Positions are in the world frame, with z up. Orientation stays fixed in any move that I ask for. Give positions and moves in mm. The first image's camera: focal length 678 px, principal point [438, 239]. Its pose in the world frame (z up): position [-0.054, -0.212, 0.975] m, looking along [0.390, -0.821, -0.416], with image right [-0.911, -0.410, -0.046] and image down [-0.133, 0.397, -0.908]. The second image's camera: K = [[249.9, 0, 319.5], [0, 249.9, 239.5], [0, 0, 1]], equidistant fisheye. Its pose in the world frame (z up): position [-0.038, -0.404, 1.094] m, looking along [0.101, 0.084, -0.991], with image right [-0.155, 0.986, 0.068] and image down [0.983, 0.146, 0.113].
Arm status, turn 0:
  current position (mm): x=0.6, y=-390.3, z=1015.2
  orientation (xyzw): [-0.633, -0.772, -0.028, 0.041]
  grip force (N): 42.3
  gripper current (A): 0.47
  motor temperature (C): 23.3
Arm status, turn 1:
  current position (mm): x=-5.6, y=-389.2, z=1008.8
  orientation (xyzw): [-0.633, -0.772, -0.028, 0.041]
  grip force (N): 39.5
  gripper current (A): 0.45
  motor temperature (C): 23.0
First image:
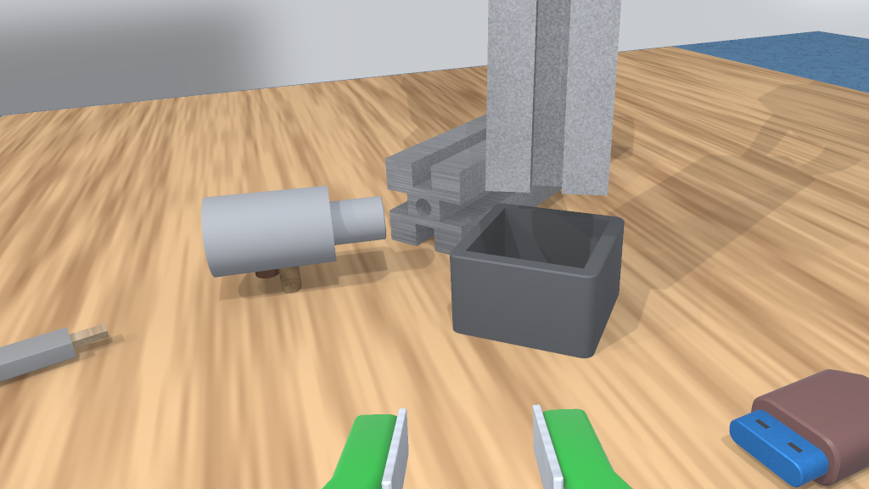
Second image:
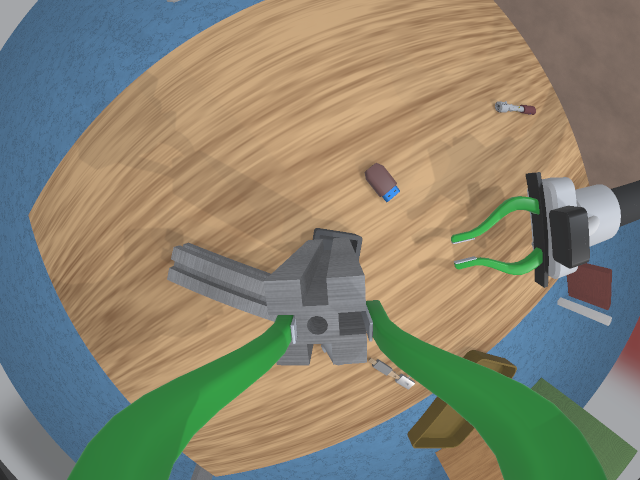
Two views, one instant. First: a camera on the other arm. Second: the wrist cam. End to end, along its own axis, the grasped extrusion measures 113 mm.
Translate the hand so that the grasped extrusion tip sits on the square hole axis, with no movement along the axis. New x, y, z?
x=-5.7, y=-382.6, z=1008.8
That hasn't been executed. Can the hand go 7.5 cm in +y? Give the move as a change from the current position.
x=0.0, y=75.0, z=0.0
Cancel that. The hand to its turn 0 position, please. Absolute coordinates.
x=0.6, y=-390.3, z=1015.2
